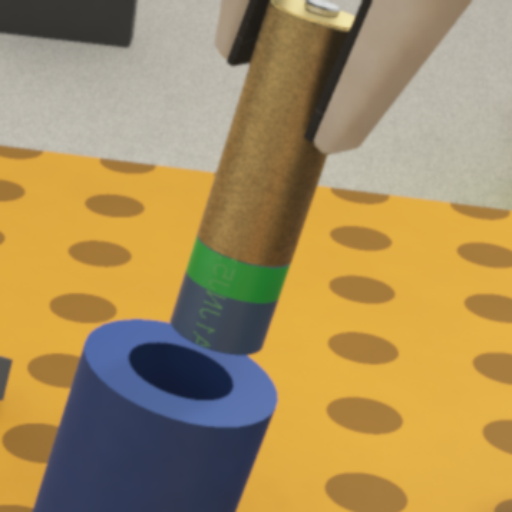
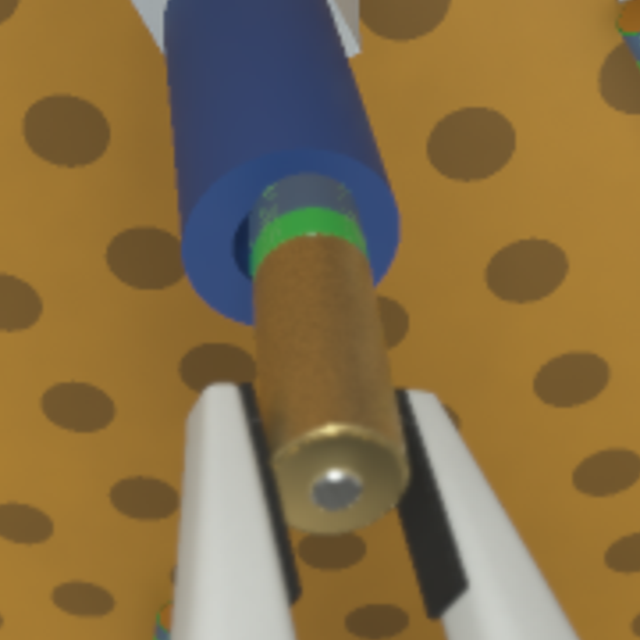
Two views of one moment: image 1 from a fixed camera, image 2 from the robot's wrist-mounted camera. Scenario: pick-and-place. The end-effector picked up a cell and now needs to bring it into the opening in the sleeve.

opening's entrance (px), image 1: [180, 370]
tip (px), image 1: [215, 335]
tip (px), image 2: [303, 220]
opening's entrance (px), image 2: [292, 243]
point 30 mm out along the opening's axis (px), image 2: [319, 395]
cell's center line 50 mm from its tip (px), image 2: [335, 485]
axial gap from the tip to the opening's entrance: 0.0045 m
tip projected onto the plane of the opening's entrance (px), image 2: [299, 201]
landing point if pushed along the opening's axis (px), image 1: [206, 360]
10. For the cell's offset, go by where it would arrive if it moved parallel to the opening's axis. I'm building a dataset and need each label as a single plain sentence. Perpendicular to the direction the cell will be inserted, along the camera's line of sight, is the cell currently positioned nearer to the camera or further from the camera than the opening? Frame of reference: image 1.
It is positioned further from the camera.
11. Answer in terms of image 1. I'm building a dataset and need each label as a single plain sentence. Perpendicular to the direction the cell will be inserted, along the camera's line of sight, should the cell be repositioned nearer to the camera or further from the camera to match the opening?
It should be repositioned nearer to the camera.
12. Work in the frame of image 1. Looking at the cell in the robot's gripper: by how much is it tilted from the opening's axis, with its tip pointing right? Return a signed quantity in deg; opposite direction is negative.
1.3
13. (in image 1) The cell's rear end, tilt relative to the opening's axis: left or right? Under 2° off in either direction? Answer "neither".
neither
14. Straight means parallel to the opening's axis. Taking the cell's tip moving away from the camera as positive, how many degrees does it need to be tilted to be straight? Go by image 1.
5.1°
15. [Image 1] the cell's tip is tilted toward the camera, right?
yes
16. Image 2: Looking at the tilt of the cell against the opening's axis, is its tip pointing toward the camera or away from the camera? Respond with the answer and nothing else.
away
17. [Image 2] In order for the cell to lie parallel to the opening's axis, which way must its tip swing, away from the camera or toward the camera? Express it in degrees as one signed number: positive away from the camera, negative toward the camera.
-4.8
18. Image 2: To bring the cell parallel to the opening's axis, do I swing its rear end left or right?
right
